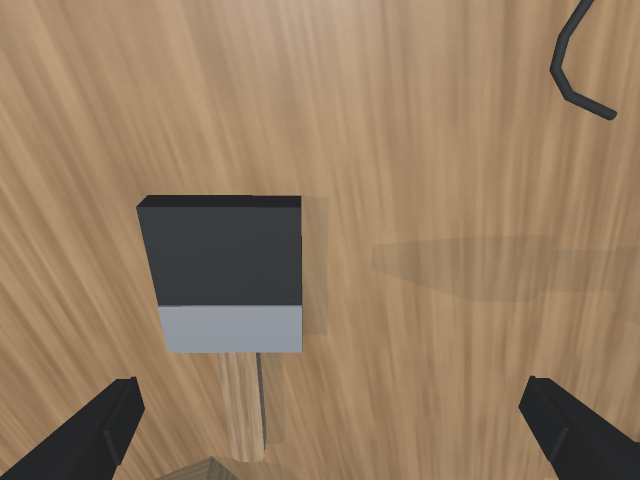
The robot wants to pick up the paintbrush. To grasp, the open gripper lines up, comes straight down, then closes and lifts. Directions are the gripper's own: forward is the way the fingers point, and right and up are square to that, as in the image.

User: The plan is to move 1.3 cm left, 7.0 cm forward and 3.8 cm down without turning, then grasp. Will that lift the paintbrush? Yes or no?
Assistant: No

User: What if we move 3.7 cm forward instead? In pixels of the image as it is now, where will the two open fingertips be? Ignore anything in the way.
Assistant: (184, 300) and (470, 301)

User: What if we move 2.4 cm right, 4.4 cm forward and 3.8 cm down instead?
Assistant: (263, 368) and (503, 368)

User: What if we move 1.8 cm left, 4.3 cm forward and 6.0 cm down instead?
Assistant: (166, 408) and (395, 407)
